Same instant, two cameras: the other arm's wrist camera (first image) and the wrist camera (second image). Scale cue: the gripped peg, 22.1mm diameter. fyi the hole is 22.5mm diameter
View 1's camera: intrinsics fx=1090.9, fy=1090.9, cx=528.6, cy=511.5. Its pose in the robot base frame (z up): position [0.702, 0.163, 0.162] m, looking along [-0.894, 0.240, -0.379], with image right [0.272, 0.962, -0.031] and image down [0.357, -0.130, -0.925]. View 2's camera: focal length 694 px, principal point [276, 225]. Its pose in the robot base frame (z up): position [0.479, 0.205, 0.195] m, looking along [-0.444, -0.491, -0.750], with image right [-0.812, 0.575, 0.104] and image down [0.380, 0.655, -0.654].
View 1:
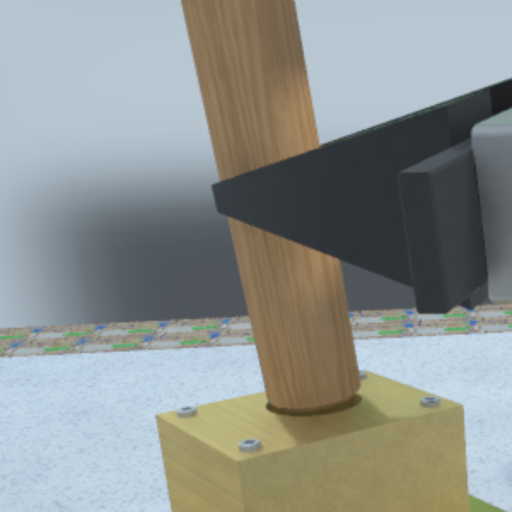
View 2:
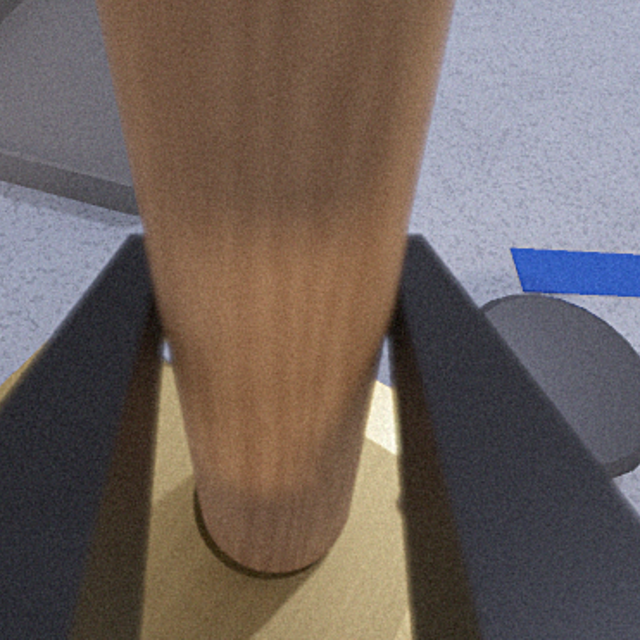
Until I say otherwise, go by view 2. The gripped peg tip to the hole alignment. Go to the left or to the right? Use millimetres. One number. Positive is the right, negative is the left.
-1.0
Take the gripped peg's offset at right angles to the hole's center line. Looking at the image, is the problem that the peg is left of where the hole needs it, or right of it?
It's right of it.
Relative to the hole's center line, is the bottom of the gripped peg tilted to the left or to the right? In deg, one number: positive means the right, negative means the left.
+6
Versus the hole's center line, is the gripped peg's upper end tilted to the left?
Yes
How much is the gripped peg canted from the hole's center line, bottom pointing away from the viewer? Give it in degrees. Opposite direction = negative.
0
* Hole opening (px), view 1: [314, 402]
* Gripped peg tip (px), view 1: [315, 396]
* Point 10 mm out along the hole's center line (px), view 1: [309, 360]
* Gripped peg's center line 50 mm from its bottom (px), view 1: [273, 179]
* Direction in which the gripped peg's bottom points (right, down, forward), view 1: [0.09, 0.88, 0.46]
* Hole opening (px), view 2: [268, 498]
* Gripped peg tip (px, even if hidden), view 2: [275, 495]
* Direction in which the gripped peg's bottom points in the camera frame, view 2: [0.00, 0.68, 0.73]
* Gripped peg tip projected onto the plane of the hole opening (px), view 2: [275, 498]
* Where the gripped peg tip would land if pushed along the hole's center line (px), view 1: [316, 400]
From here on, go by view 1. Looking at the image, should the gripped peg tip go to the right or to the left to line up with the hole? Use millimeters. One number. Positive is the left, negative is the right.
+0.5
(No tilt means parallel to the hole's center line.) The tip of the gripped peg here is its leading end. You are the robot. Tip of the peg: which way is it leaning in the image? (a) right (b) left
a
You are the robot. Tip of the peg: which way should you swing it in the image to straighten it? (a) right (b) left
b
